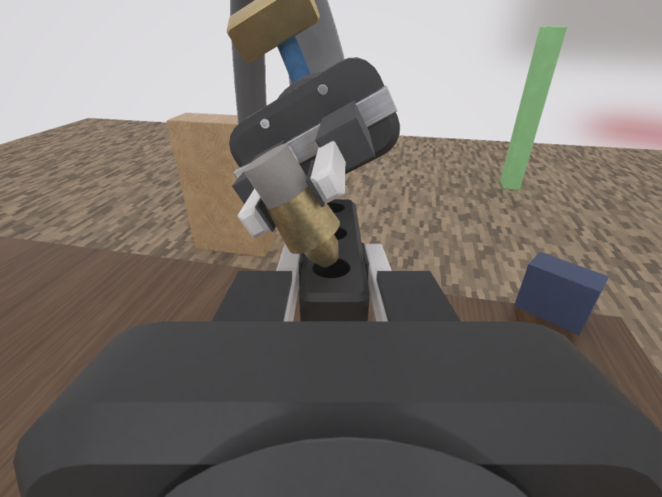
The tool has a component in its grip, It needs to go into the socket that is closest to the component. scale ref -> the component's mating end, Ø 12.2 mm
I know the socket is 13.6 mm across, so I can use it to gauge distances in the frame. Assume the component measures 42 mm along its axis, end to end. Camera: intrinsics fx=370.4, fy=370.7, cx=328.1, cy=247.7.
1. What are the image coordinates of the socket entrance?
[331, 267]
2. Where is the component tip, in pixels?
[329, 260]
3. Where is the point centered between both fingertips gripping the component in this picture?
[289, 206]
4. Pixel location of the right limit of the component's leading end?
[338, 256]
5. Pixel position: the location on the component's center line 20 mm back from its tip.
[301, 215]
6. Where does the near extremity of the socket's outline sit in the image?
[331, 277]
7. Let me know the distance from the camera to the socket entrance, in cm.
13.4 cm
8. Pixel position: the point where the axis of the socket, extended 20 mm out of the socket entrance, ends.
[331, 216]
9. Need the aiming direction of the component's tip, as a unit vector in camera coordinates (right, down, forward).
[0.48, 0.78, 0.41]
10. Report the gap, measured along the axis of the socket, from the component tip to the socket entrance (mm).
2.6
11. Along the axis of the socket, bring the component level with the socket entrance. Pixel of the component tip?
[329, 266]
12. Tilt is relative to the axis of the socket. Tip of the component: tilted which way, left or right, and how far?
29° to the right
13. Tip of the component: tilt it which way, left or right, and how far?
29° to the left
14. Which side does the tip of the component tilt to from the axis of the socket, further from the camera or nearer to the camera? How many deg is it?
2° nearer
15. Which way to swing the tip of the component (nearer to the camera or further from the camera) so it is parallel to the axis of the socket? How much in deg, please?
2° further
